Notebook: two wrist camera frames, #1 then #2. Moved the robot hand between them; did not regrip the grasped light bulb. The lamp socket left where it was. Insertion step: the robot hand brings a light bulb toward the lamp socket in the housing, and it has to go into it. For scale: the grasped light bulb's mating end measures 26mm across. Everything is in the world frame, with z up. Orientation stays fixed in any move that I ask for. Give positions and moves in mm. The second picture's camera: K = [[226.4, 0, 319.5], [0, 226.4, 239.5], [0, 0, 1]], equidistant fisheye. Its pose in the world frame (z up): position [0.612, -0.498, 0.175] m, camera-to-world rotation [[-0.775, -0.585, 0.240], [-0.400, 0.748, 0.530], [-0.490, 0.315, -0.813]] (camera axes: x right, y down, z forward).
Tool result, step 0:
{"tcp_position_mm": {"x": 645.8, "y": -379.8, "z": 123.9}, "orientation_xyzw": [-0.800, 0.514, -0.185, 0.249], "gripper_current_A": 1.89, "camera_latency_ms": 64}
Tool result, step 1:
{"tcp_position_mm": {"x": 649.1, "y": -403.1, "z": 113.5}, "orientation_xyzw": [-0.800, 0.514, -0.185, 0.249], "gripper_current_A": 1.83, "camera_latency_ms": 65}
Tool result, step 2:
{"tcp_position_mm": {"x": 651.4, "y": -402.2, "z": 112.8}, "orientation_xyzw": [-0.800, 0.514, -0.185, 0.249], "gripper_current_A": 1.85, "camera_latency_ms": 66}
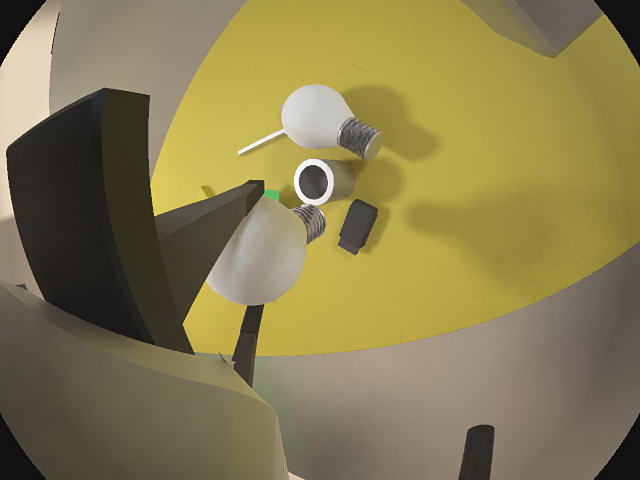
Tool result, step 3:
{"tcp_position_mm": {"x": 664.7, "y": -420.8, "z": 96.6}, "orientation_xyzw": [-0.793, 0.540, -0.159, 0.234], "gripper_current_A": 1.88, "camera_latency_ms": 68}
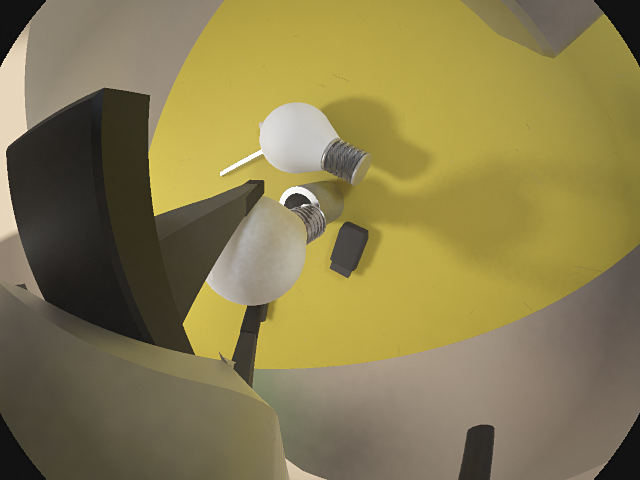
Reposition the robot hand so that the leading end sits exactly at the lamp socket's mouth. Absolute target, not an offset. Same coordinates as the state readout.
{"x": 678.0, "y": -419.4, "z": 94.3}
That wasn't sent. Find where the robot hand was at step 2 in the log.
{"x": 651.4, "y": -402.2, "z": 112.8}
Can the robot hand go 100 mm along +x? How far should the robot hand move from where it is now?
{"x": 100.0, "y": 0.0, "z": 0.0}
